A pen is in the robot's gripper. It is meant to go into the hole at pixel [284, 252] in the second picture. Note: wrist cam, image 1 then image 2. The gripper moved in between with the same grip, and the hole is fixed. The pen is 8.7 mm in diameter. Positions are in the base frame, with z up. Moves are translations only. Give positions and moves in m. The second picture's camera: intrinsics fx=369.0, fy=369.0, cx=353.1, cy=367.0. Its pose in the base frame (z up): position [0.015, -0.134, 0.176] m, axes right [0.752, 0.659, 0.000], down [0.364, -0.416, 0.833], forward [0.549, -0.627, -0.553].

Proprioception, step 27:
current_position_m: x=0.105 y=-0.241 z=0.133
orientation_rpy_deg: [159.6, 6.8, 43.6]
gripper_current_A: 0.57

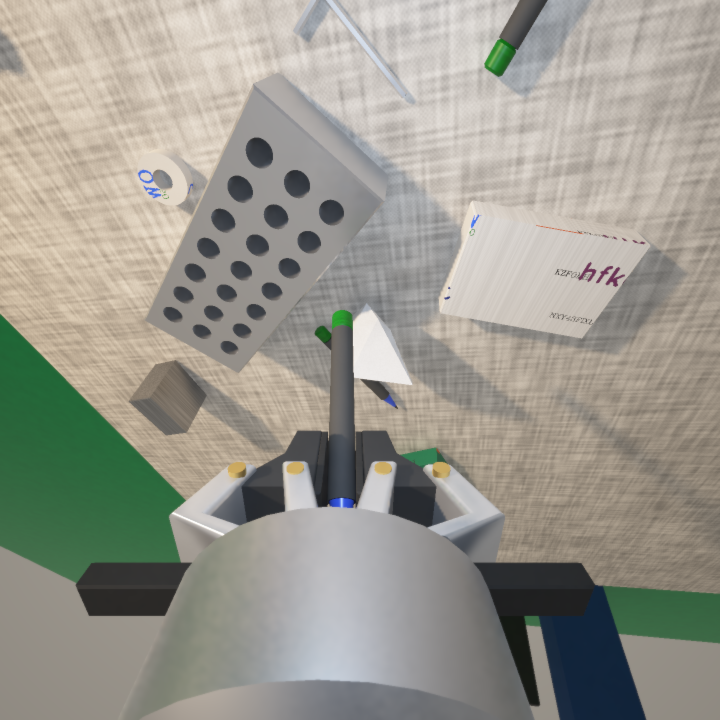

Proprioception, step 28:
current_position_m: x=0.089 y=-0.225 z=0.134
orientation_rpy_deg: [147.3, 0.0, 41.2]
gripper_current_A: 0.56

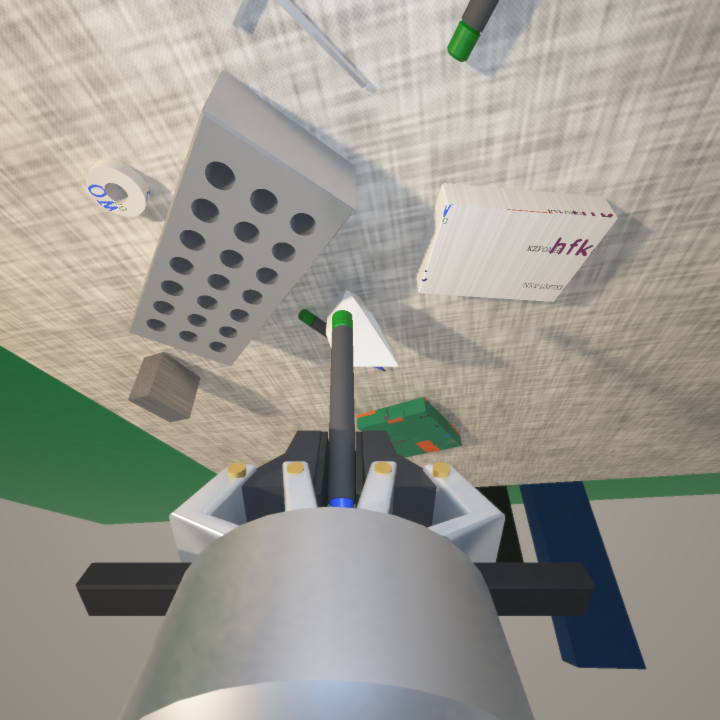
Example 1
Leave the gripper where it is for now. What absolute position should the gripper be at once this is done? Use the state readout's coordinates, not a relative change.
x=0.089 y=-0.225 z=0.134

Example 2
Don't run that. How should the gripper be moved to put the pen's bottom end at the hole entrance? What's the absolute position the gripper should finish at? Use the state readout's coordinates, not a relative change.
x=0.065 y=-0.240 z=0.099

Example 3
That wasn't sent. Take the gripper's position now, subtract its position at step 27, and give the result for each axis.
x=-0.016 y=0.016 z=0.001
